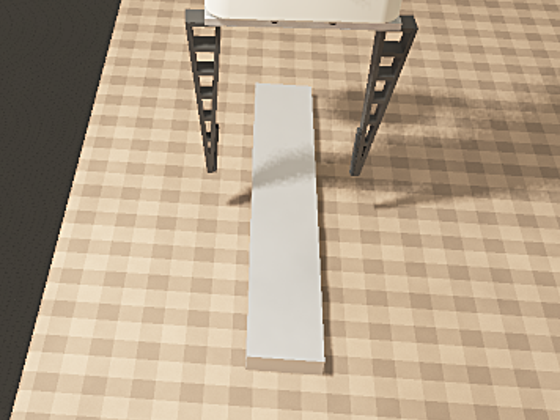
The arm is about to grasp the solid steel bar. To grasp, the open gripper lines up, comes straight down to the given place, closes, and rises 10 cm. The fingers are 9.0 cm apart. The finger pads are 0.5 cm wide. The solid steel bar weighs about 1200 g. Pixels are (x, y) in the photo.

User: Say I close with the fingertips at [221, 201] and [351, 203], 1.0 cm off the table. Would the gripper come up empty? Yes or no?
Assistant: No
